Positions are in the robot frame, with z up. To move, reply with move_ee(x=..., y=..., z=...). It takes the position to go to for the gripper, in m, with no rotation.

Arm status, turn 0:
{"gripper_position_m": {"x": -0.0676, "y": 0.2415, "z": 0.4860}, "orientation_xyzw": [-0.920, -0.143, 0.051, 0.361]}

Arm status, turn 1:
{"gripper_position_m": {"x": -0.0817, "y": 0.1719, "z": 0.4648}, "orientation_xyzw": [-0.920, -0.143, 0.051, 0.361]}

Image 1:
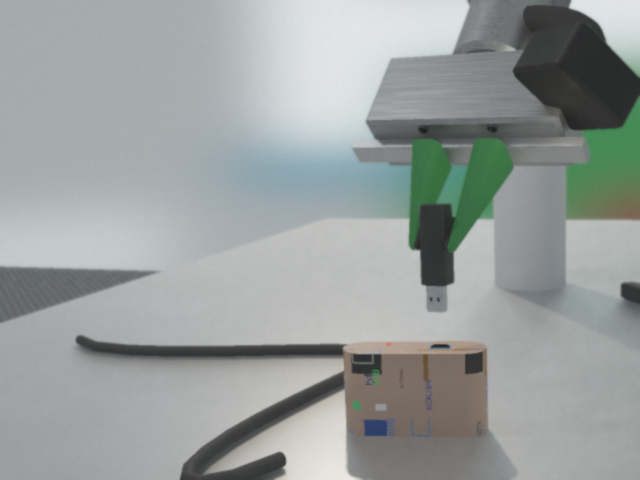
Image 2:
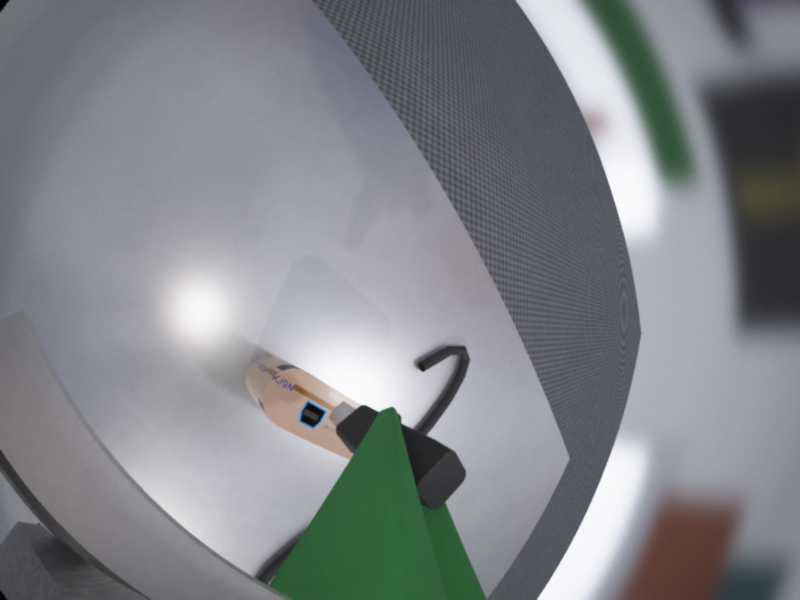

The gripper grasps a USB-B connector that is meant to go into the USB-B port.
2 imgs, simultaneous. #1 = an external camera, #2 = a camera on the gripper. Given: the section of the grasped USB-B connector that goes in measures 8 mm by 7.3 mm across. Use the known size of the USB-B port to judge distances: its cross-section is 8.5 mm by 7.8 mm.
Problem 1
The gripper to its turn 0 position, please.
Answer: move_ee(x=-0.0676, y=0.2415, z=0.4860)
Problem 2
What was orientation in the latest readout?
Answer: [-0.920, -0.143, 0.051, 0.361]
